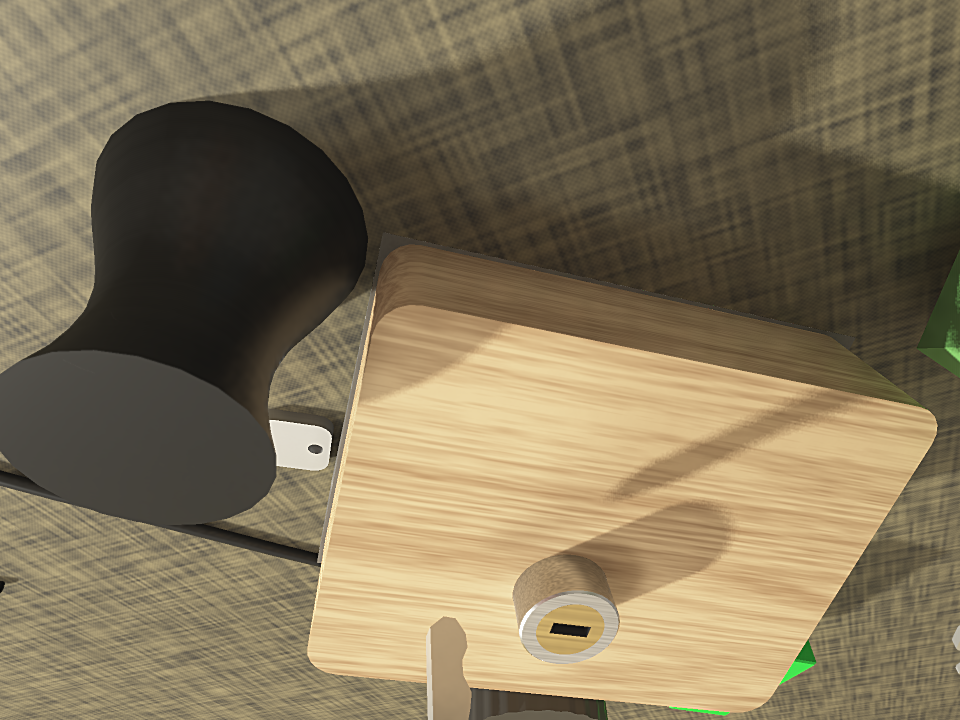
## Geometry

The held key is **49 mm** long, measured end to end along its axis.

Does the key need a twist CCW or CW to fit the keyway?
It needs a 5° twist CCW.
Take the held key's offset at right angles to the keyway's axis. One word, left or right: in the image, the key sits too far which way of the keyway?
left
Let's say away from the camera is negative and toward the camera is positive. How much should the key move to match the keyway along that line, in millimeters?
-11 mm
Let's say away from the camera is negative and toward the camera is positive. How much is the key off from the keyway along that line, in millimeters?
+11 mm
